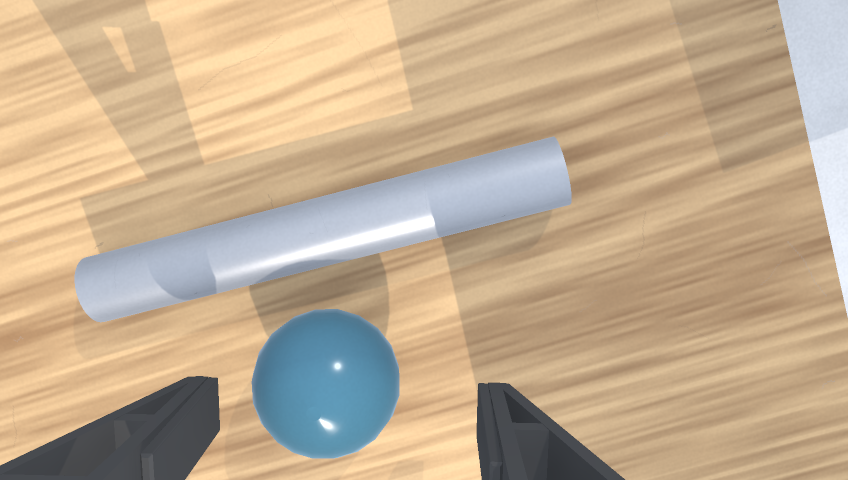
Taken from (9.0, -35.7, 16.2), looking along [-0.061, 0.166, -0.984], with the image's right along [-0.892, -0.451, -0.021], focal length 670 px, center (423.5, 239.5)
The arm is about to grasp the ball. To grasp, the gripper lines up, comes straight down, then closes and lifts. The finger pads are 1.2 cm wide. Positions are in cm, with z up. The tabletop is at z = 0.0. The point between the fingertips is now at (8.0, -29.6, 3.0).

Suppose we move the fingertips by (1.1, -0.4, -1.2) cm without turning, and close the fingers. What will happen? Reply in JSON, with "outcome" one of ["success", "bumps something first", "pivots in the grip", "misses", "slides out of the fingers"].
{"outcome": "success"}

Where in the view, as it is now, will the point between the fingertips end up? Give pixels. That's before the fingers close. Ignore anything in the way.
(317, 348)

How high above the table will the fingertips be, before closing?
1.9 cm
